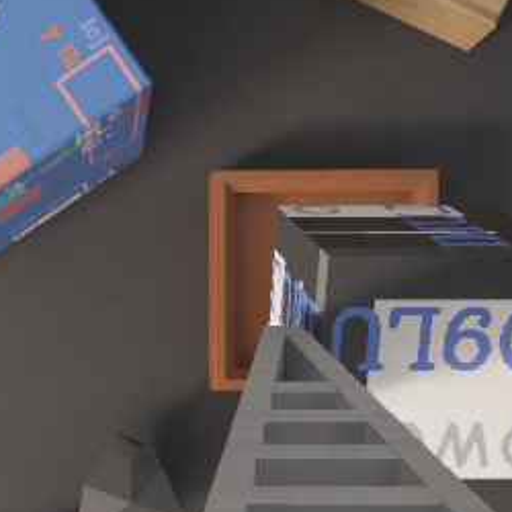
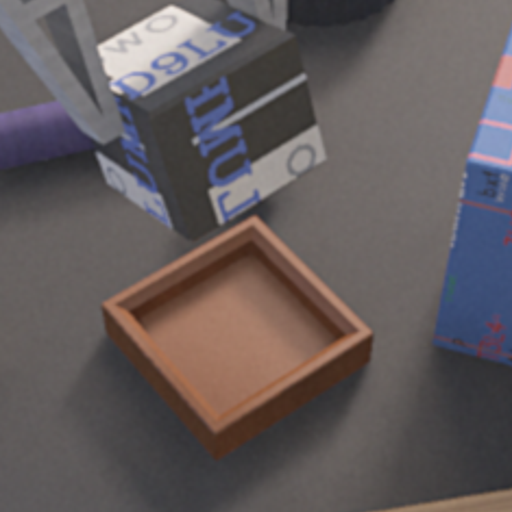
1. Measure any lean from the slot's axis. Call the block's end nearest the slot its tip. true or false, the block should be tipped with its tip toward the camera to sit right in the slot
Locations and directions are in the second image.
false
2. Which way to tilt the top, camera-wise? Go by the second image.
Toward the camera.
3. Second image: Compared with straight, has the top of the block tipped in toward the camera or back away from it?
It has tipped 14 degrees back away from the camera.
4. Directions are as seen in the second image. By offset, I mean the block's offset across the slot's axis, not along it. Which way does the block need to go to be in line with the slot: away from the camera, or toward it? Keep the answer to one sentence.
It needs to go toward the camera.
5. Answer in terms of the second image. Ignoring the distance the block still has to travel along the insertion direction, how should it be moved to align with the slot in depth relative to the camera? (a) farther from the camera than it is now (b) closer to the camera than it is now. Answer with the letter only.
b
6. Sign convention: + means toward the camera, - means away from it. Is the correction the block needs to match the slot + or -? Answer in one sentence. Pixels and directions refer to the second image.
The correction is +.
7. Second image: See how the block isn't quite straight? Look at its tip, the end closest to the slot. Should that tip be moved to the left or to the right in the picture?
Left
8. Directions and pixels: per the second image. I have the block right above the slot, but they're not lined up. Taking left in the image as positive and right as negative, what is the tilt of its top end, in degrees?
13°
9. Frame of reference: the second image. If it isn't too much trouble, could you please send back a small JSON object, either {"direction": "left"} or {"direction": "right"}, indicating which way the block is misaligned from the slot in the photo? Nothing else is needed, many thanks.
{"direction": "left"}
